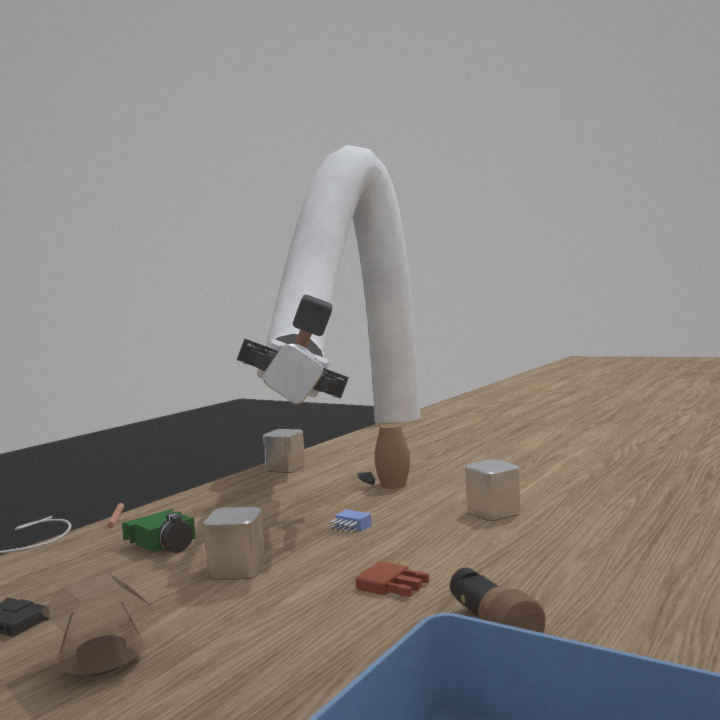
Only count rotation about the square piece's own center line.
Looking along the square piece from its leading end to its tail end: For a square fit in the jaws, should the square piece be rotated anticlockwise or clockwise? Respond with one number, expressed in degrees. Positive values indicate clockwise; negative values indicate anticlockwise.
-14

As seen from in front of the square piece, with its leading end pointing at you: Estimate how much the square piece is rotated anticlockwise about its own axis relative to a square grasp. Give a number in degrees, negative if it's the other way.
-14

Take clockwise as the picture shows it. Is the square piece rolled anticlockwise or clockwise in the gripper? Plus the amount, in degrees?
clockwise, 14°

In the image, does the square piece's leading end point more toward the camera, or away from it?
toward

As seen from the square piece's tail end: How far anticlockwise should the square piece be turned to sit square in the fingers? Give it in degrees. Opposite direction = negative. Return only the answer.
-14
